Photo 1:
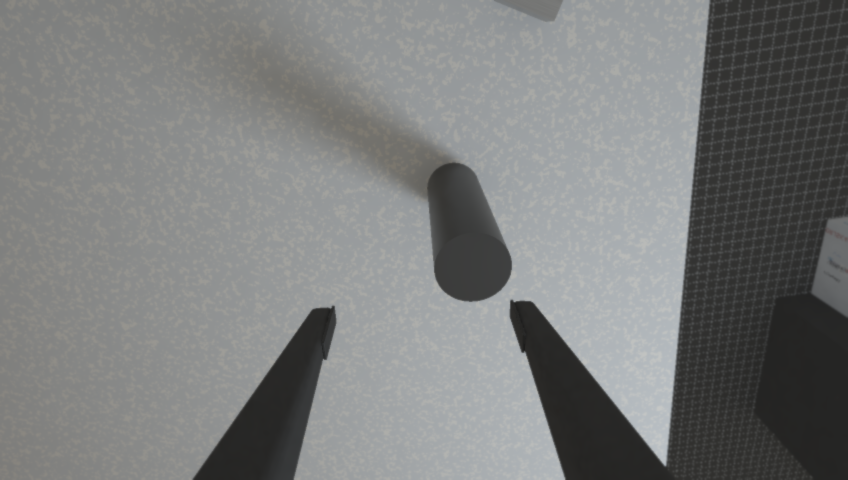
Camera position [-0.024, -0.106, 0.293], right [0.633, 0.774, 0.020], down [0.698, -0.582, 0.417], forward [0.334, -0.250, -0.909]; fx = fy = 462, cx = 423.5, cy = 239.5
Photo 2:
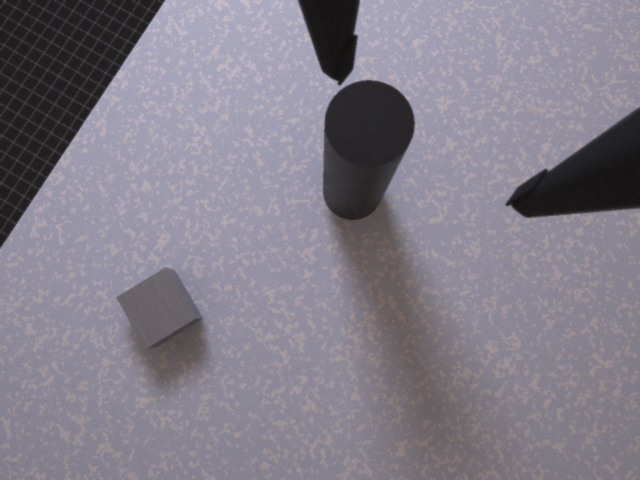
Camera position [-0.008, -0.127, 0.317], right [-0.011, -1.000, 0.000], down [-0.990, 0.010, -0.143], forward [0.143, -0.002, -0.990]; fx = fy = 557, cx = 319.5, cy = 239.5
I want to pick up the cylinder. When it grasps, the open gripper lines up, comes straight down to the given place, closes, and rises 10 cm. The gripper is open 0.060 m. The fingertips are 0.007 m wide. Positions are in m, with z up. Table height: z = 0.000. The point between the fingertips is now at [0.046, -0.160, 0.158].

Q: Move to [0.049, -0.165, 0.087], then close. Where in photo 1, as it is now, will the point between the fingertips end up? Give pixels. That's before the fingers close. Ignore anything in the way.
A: [415, 239]

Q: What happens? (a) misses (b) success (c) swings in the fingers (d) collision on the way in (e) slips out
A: d

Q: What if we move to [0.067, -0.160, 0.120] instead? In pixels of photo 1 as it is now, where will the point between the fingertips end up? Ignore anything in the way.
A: [450, 293]

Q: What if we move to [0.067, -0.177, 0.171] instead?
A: [424, 397]

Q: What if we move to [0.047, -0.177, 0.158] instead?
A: [386, 338]

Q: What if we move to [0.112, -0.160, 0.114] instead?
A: [508, 349]

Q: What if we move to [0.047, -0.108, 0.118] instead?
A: [523, 185]

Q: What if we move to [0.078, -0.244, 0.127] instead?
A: [327, 414]

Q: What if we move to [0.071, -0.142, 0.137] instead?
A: [498, 296]
